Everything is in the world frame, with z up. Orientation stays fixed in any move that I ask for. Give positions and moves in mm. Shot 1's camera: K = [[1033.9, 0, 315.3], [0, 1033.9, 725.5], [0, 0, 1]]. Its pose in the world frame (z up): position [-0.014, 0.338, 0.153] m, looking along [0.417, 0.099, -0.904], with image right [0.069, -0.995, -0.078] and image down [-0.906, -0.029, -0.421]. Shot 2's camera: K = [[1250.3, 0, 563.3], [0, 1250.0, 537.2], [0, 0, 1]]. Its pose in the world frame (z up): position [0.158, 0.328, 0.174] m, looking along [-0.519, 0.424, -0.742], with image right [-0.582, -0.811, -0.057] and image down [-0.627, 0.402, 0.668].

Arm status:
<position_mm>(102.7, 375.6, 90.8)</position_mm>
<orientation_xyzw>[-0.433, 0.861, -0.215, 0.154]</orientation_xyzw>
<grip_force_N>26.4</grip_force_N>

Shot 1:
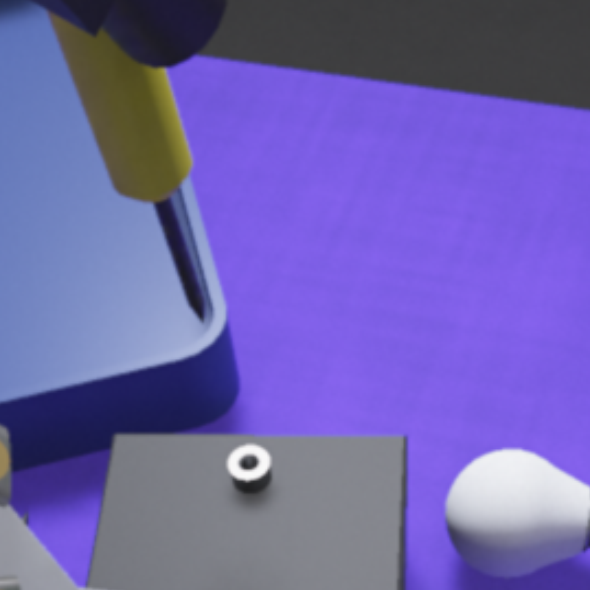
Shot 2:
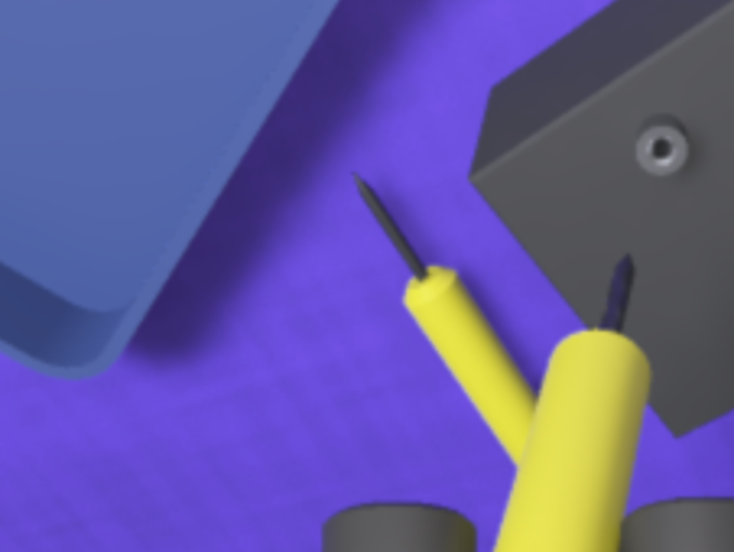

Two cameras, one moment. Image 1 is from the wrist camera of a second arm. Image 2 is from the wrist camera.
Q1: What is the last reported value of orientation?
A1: [-0.433, 0.861, -0.215, 0.154]

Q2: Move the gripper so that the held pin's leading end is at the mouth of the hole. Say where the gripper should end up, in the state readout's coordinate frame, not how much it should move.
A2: (100.3, 372.6, 62.8)

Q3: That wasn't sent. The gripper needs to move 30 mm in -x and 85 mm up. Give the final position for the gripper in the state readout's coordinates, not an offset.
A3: (72.7, 375.6, 175.8)
